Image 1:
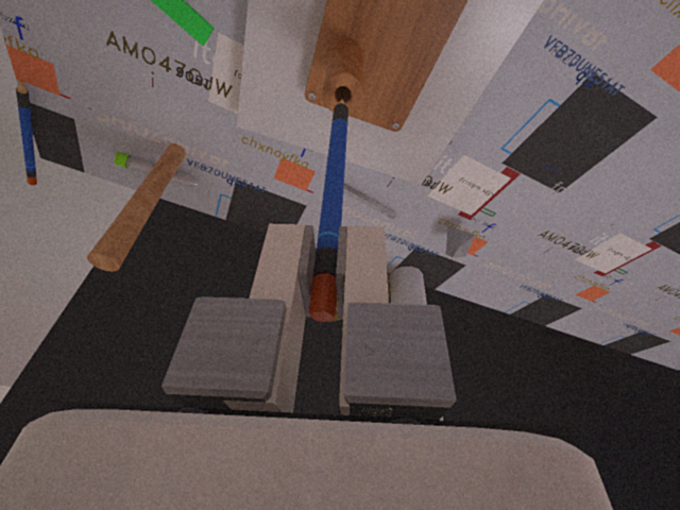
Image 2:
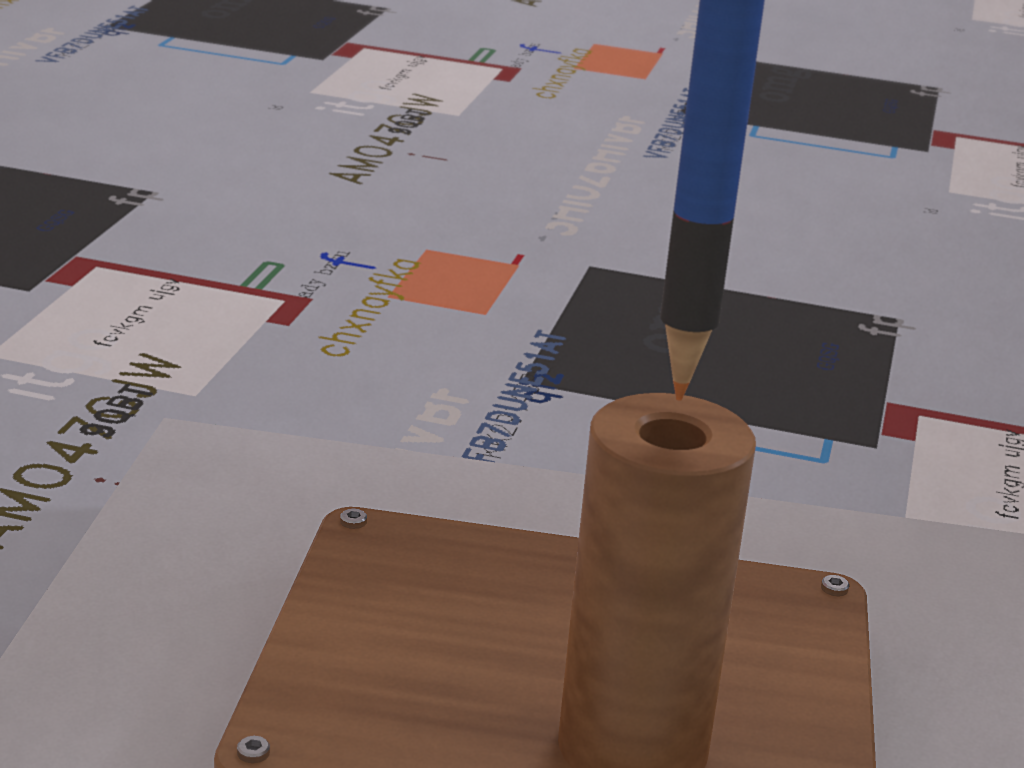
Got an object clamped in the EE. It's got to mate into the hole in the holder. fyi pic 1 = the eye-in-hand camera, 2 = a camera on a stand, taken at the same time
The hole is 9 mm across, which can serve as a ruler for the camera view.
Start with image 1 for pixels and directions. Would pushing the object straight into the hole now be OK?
Yes. It's lined up and straight, so push it straight in.
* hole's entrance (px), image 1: (342, 95)
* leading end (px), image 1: (341, 99)
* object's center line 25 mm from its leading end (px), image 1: (339, 124)
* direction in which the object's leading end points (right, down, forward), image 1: [0.05, -0.77, 0.63]
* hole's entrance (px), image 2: (673, 430)
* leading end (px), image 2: (679, 399)
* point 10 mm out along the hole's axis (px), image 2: (681, 363)
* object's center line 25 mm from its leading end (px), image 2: (702, 223)
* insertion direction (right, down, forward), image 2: [-0.07, 0.88, 0.46]
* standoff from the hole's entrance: 4.9 mm
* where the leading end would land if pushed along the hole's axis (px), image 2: (674, 431)
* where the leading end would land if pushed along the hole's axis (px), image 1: (342, 95)
